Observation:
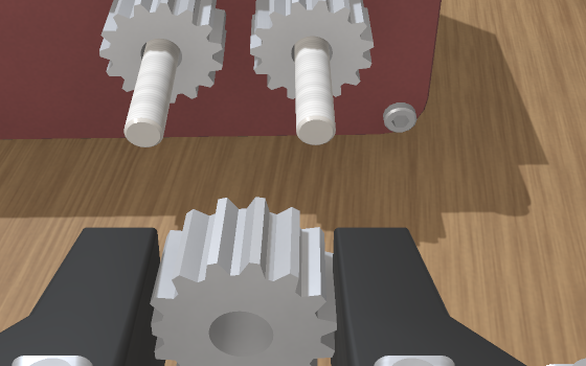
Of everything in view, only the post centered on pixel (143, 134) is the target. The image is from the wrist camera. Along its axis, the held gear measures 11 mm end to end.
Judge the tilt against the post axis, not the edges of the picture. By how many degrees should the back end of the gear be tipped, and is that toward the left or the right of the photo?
3.1°, toward the right.
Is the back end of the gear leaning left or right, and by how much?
Left, 3.1°
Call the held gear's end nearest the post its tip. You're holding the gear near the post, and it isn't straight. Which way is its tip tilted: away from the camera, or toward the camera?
away
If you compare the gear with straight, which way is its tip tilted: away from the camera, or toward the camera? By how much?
Away from the camera, 7.9 degrees
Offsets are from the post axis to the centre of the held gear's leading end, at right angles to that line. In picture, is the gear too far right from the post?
Yes
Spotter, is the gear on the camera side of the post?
Yes
